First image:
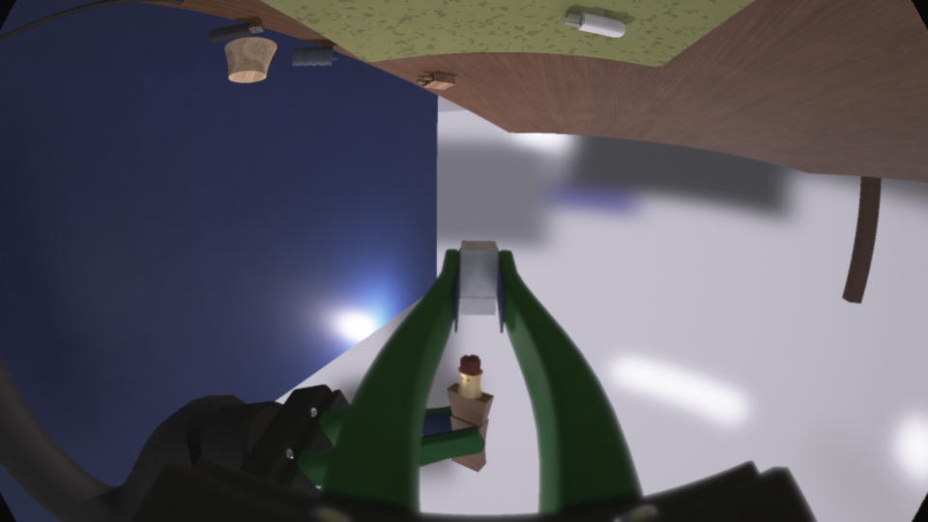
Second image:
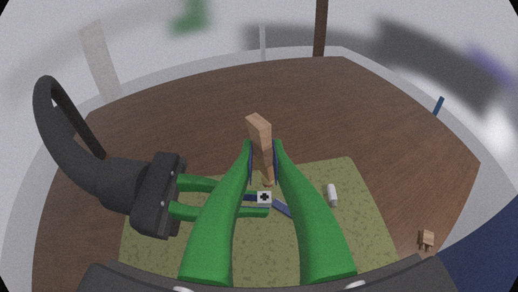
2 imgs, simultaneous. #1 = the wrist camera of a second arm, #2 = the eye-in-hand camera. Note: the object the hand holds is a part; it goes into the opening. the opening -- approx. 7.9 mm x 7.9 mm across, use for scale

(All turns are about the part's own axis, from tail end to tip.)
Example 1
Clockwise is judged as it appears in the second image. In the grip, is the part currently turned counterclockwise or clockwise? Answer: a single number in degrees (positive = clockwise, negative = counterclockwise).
-32
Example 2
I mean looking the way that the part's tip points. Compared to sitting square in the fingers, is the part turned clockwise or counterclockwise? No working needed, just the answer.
Counterclockwise
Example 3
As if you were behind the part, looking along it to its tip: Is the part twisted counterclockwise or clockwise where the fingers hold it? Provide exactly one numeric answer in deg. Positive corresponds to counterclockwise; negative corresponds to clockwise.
32
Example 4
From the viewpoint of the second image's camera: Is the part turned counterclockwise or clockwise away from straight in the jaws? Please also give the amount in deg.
32 degrees counterclockwise
